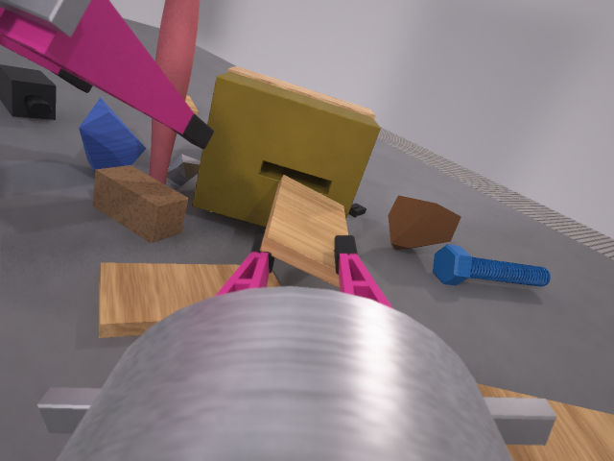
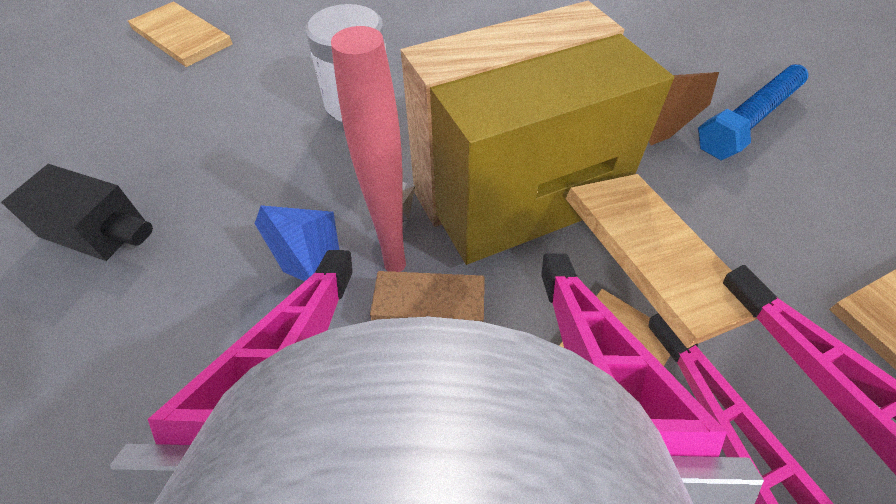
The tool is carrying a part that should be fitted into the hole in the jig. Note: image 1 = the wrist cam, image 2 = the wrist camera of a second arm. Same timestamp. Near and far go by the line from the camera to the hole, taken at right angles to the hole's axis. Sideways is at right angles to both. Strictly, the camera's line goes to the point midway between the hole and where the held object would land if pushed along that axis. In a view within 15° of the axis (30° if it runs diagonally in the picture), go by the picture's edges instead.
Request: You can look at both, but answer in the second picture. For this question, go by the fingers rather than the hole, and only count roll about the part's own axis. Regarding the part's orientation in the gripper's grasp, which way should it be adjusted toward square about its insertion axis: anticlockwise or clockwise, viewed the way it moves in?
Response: Anticlockwise
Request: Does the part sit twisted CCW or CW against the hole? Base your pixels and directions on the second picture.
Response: It sits twisted 11° CW.
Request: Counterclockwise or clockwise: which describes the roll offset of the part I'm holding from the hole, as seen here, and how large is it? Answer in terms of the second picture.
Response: Clockwise, 11°.
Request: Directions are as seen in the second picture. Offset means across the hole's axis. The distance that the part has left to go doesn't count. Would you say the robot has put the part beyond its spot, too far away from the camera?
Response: Yes
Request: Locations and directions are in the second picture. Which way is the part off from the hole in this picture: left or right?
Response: right
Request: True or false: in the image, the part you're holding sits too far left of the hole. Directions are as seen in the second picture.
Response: False
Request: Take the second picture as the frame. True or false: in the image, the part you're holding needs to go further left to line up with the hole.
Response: True
